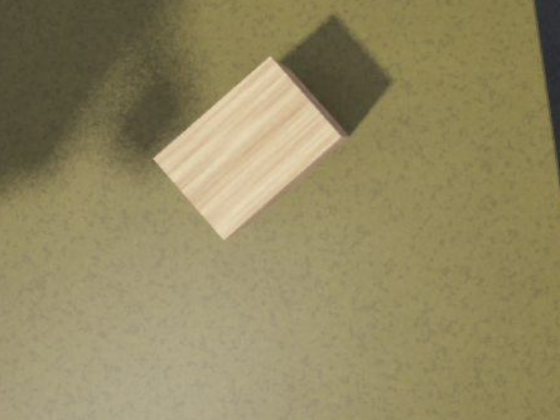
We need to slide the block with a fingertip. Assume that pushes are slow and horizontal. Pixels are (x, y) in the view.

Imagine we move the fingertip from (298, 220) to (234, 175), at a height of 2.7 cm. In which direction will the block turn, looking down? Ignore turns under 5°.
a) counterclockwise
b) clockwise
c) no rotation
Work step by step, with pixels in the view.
In the view, it goes mostly left.
The center of mass is at (260, 146).
The push's line passes below the center of mass.
Pushing left, below the center of mass, turns it clockwise.
Answer: b
